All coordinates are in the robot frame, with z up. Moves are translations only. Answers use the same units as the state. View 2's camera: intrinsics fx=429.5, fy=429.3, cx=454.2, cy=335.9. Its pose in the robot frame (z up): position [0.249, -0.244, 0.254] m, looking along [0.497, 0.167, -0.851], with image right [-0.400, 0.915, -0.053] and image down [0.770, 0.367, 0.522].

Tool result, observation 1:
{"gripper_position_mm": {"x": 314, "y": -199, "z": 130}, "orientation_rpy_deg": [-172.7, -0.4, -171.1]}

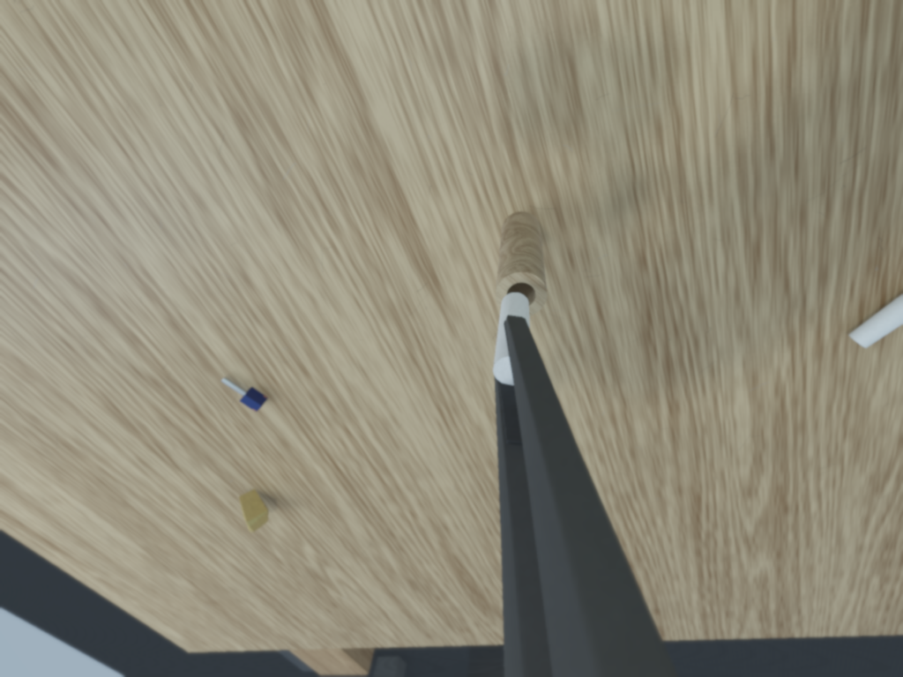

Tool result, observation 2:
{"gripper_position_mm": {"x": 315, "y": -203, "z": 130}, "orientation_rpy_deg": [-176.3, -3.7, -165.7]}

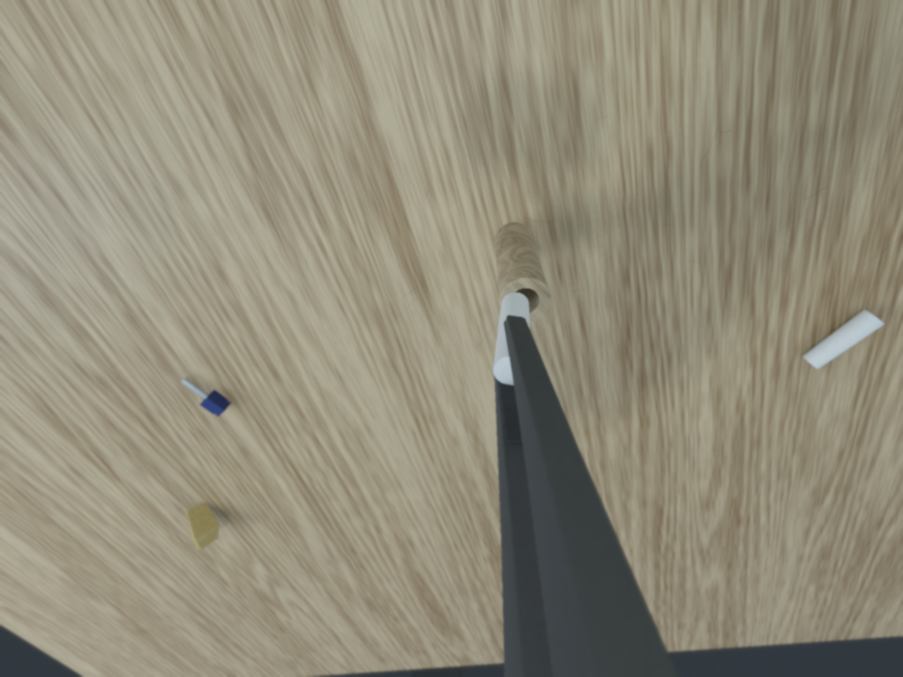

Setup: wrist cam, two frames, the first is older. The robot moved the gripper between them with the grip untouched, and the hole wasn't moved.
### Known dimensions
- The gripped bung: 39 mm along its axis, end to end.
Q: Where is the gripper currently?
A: {"x": 315, "y": -203, "z": 130}
